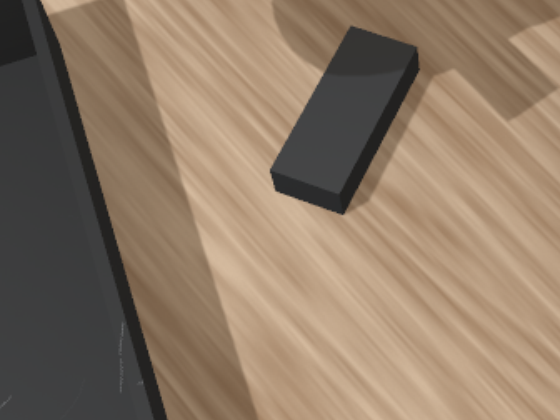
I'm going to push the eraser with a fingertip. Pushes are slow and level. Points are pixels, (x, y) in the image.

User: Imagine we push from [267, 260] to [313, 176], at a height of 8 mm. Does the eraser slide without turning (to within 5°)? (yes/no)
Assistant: yes
